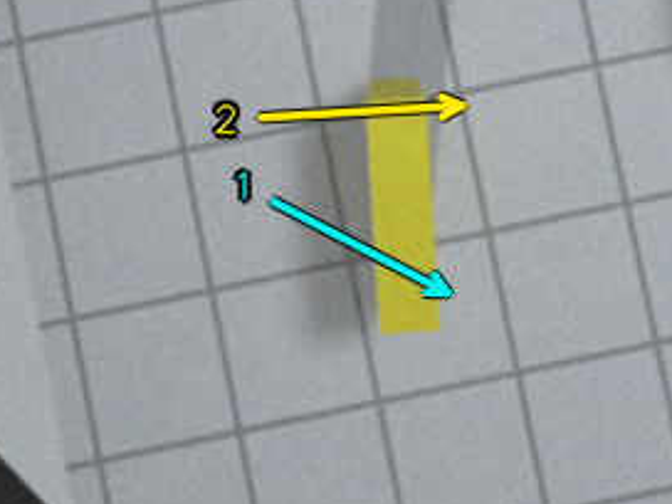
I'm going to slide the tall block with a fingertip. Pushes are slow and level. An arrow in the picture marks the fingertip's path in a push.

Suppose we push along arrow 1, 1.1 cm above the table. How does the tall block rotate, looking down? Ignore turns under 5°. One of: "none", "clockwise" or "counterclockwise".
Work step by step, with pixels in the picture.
The push goes from (273, 201) to (447, 292).
In the picture, it goes mostly right.
The center of mass is at (399, 190). Projected to the push's height, it's at (398, 175).
The push's line passes below the center of mass.
Pushing right, below the center of mass, turns it counterclockwise.
Answer: counterclockwise
